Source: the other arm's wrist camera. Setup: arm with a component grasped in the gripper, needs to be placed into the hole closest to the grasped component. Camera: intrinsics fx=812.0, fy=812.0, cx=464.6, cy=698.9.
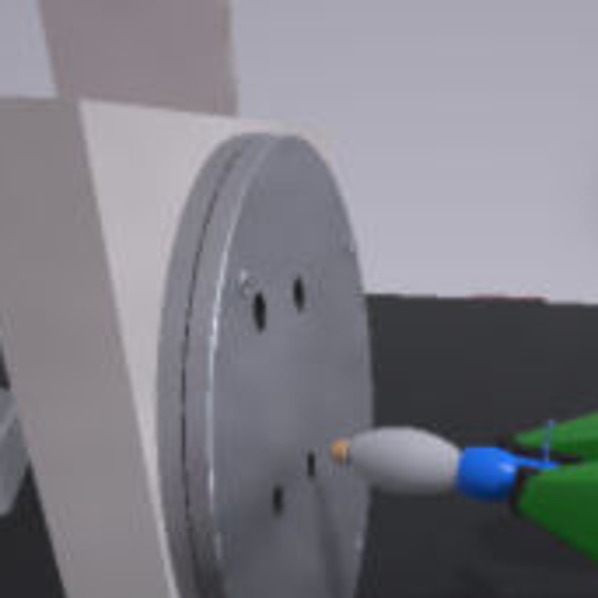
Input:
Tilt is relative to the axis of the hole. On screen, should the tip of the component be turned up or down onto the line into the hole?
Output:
down

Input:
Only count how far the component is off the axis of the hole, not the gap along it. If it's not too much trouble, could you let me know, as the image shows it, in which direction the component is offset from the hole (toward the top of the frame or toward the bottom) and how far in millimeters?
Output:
Toward the top of the frame, 4 mm

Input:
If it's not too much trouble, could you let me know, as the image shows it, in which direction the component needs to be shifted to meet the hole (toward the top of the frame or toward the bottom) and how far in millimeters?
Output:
Toward the bottom of the frame, 4 mm

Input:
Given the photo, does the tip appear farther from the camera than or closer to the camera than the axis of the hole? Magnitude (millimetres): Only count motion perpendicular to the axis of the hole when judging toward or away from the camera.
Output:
Unclear from this view: probably between 9 mm closer and 5 mm farther. I'd look again from closer, or from another side.

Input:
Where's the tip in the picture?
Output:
[333, 450]

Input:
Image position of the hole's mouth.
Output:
[311, 465]

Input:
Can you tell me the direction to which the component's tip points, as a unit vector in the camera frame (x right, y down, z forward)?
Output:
[-0.98, -0.18, 0.10]

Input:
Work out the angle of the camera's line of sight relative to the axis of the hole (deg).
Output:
74

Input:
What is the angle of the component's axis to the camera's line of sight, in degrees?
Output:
73

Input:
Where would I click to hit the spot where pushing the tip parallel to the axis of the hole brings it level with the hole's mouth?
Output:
[310, 449]

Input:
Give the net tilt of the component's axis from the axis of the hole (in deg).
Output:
5
